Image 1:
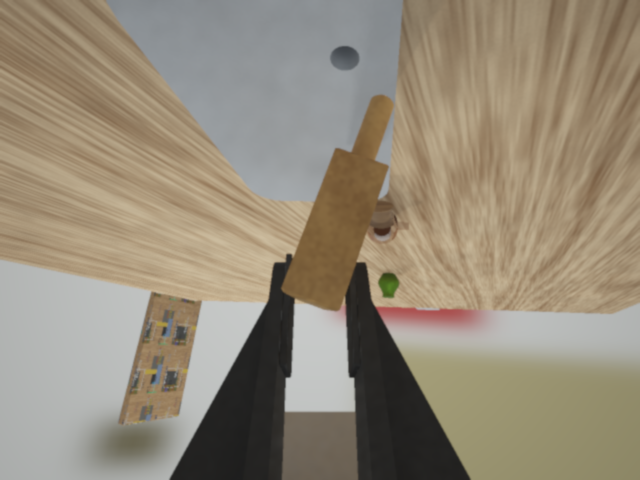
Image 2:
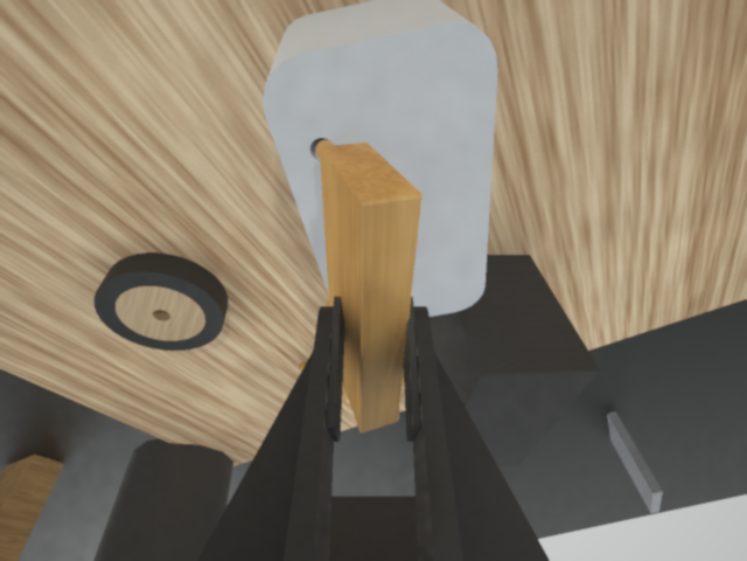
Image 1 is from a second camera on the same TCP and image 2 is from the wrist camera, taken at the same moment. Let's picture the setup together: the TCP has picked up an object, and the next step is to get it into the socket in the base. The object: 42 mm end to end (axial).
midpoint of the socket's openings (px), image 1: [352, 131]
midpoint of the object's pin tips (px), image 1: [364, 155]
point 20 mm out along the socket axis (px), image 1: [347, 198]
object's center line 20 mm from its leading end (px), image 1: [340, 222]
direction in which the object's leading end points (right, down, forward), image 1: [0.34, -0.92, 0.20]
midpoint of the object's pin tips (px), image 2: [329, 235]
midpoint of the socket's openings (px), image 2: [342, 226]
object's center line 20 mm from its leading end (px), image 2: [351, 277]
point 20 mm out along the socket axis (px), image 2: [345, 272]
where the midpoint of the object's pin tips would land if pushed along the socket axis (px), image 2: [329, 223]
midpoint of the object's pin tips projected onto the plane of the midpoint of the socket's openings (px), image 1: [365, 136]

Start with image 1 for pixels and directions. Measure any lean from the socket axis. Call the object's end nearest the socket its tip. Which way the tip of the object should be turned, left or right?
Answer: It should be turned to the left.

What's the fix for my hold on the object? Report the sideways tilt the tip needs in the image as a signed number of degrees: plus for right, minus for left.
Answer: -15°

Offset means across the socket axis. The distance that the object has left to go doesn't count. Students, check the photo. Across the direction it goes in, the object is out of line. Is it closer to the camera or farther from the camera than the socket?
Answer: Farther

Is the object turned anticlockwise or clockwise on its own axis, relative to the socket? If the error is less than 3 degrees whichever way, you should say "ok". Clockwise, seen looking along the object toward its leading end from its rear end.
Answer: clockwise

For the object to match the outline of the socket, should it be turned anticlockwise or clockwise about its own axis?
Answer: anticlockwise

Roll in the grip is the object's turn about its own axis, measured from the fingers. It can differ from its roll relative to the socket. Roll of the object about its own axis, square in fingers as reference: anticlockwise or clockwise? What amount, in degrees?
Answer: 1 degree clockwise

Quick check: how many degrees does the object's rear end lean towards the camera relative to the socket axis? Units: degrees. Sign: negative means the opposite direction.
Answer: -4

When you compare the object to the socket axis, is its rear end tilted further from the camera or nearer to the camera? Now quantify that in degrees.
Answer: 4 degrees further

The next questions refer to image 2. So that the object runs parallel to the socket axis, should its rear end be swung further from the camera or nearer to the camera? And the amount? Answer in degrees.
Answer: 6 degrees further
